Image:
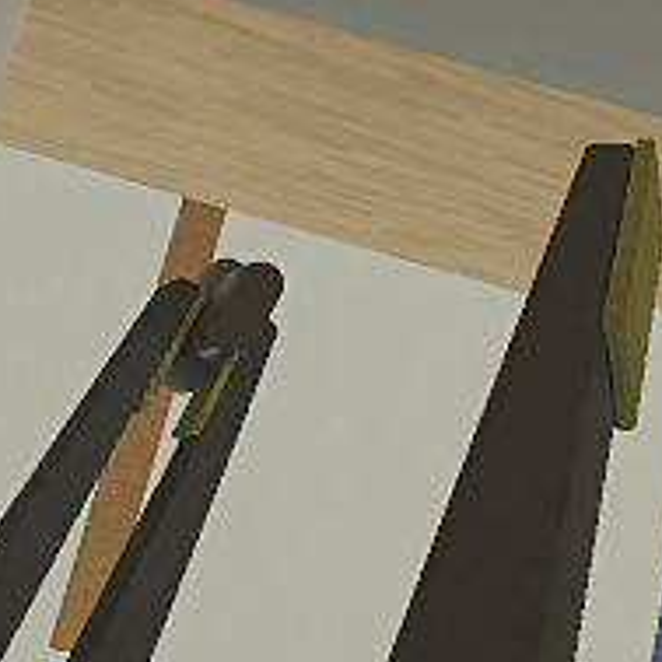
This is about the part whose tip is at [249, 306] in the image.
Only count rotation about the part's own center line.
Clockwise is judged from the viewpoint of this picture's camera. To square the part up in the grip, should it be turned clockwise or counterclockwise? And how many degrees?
counterclockwise, 3.1°
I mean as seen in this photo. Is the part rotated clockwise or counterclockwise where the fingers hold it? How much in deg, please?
clockwise, 3.1°
